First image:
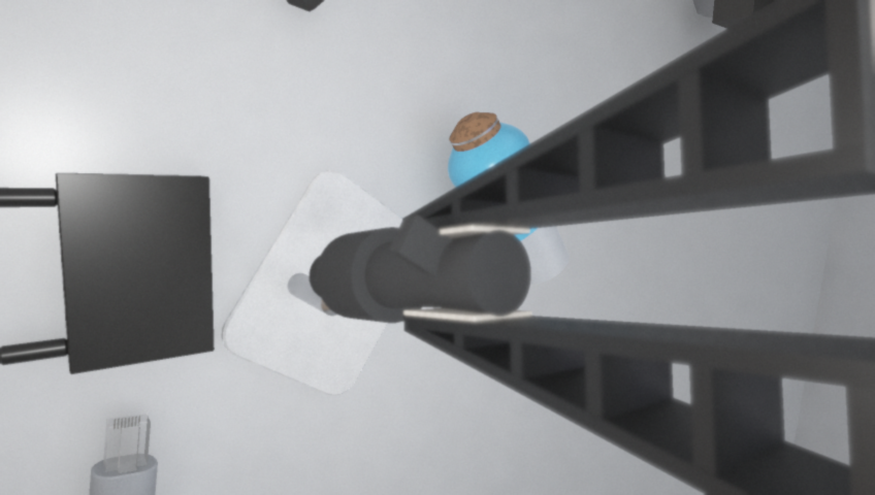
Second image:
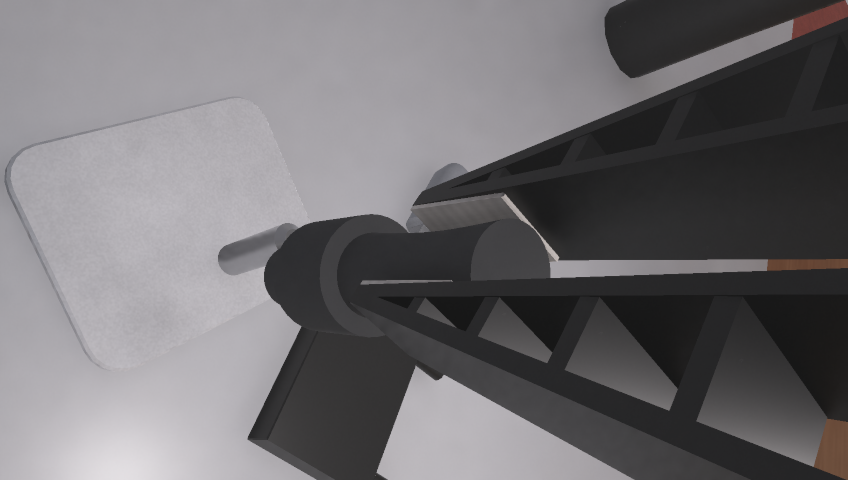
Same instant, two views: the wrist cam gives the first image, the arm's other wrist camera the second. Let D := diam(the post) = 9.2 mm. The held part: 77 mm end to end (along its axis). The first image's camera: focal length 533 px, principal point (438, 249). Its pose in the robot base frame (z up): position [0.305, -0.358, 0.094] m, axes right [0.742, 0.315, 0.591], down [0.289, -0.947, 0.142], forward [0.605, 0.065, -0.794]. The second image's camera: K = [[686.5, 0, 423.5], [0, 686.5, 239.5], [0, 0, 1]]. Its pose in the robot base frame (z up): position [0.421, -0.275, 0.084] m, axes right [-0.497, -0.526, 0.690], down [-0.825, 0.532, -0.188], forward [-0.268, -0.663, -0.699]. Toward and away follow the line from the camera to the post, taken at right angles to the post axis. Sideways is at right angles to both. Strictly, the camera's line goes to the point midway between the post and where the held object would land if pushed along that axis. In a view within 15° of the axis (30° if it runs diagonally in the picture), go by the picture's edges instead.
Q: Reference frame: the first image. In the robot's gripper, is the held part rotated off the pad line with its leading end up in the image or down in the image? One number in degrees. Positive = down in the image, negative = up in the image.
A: 0
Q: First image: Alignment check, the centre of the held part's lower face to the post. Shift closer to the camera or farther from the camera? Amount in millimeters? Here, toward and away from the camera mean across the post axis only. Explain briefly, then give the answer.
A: The first image: leading end at (331, 276), post at (336, 303)
The second image: leading end at (292, 276), post at (294, 238)
Let g be the gap along the axis, d the offset away from the first image's camera, and s the offset downward in the first image
s ≈ -7.4 mm
In the first image it looks -5.6 mm out along the axis: 0.49 g + 0.87 d + 0.04 s = -5.6
In the second image it looks -3.4 mm out along the axis: 0.58 g - 0.13 d + 0.81 s = -3.4
Solving: g = 2.8 mm, d = -7.6 mm
So: 7.6 mm farther
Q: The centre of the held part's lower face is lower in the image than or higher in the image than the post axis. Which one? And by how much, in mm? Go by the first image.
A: 7.4 mm higher
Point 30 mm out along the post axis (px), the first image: (383, 327)
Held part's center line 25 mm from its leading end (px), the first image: (370, 275)
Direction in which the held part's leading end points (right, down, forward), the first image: [-0.60, 0.05, 0.80]
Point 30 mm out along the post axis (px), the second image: (368, 213)
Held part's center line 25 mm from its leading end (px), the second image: (343, 275)
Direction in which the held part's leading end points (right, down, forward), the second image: [-0.60, 0.05, 0.80]
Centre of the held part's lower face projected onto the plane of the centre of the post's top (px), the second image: (286, 278)
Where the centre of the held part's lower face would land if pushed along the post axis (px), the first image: (327, 274)
